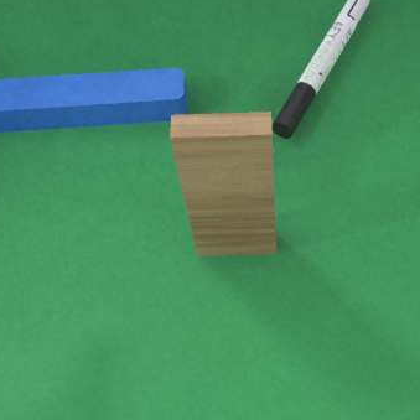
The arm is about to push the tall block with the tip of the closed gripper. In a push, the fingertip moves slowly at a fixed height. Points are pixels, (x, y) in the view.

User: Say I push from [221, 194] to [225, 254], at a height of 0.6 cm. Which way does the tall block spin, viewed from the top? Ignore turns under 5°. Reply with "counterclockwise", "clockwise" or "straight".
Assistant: counterclockwise

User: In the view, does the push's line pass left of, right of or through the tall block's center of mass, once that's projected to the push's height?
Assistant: Left of it

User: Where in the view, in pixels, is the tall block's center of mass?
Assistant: [230, 192]

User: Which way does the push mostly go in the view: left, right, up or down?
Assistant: down
